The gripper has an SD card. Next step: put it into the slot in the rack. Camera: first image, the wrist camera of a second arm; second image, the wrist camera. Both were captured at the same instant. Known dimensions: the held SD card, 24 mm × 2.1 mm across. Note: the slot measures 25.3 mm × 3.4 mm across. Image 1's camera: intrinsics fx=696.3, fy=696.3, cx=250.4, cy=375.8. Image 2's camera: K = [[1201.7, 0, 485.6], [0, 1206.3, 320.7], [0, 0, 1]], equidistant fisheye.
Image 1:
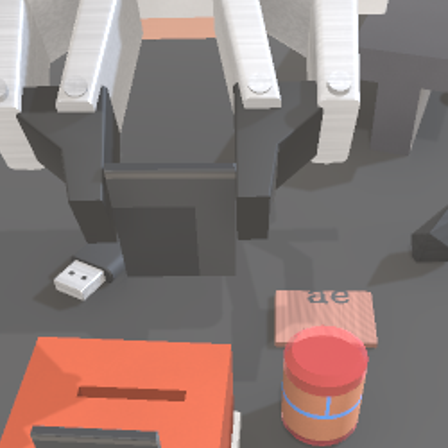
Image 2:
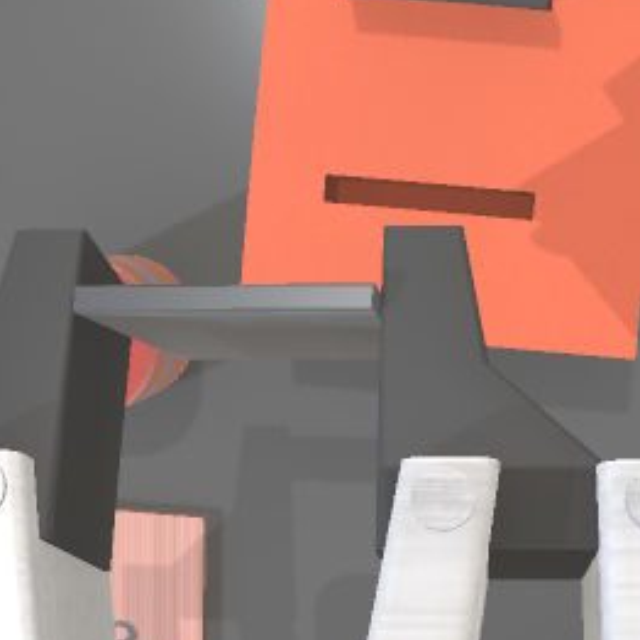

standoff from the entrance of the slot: 0.0223 m
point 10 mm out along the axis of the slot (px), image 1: [125, 364]
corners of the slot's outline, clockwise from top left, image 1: [79, 385], [186, 390], [184, 401], [76, 396]
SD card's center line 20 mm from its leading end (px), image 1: [174, 211]
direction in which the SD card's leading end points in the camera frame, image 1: [-0.02, 0.48, 0.88]
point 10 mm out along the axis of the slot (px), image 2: [424, 193]
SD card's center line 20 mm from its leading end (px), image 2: [252, 320]
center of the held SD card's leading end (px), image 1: [181, 273]
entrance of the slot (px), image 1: [131, 393]
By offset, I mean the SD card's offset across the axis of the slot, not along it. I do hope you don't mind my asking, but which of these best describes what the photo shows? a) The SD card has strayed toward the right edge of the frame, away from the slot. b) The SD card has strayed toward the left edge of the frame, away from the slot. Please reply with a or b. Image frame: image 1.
a
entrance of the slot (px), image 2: [428, 197]
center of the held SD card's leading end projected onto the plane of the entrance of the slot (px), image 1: [188, 342]
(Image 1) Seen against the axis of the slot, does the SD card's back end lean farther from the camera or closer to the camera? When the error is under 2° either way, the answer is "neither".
closer
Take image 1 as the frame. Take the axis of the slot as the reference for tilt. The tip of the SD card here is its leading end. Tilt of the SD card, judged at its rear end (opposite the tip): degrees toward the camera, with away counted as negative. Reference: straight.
12.4°
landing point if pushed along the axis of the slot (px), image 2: [323, 332]
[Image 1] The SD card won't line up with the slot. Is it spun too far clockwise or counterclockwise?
It's spun 5.2° too far counterclockwise.
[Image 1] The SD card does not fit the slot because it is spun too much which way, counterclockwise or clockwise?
counterclockwise
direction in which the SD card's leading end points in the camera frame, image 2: [0.02, 0.15, 0.99]
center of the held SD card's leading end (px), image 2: [293, 349]
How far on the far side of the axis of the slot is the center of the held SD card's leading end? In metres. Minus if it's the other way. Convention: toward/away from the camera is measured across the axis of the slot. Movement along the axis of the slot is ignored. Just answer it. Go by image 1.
0.0137
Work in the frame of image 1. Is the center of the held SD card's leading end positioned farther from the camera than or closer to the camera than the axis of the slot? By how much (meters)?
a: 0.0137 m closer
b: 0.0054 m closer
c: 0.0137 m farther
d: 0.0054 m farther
c
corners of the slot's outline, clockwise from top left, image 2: [325, 174], [535, 192], [532, 220], [323, 202]
